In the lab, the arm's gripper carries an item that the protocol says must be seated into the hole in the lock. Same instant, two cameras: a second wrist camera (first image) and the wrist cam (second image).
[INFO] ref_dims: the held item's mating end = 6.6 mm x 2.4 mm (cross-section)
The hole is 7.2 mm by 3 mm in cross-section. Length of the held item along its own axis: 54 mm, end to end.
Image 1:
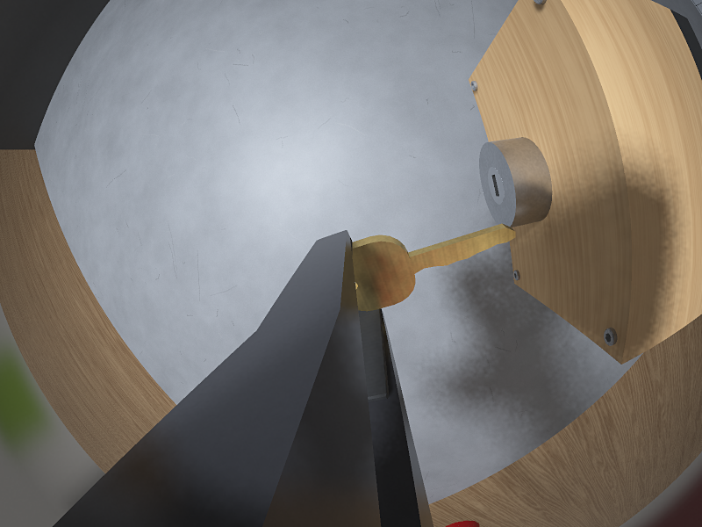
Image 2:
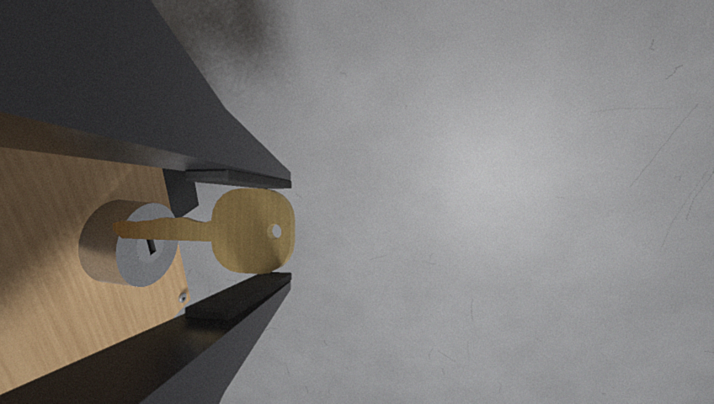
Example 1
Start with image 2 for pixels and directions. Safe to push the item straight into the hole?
Not yet. Swing the item's tail end 3.8° down in the image and 2.3° farther from the camera, pivoting on its tip. Roll it 23.4° counterclockwise, as seen from its tail end. Shift the item 4 mm down in the image and 18 mm farther from the camera. Then slide it straight in.
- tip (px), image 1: (513, 232)
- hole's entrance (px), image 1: (495, 185)
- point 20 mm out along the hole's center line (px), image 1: (438, 197)
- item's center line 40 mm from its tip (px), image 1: (382, 272)
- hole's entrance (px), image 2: (151, 244)
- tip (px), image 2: (116, 226)
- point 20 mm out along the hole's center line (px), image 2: (204, 250)
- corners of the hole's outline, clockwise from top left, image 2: (145, 237), (151, 233), (156, 251), (150, 255)
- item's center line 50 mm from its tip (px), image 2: (277, 231)
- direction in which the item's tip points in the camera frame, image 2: [-0.98, -0.01, 0.17]
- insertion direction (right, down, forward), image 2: [-0.99, -0.09, 0.15]
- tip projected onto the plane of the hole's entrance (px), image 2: (109, 225)
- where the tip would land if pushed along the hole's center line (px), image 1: (520, 230)

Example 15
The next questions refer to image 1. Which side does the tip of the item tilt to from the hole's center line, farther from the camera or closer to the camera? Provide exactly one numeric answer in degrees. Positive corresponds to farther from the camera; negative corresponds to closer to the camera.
-0.7

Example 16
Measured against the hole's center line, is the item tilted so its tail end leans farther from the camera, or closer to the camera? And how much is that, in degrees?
farther, 0.7°
